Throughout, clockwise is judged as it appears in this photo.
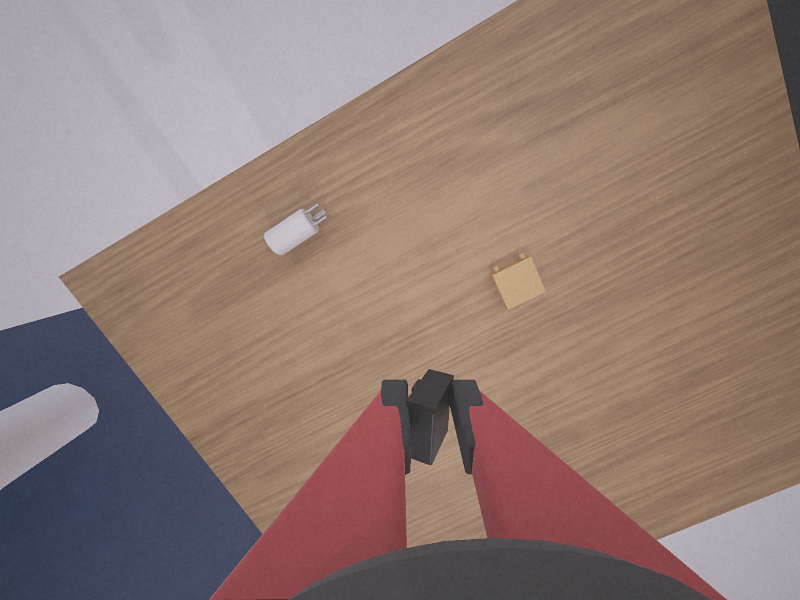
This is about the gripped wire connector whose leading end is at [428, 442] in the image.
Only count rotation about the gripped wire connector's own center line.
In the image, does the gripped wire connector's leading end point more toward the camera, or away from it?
away
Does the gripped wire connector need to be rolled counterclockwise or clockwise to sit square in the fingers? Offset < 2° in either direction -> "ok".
counterclockwise
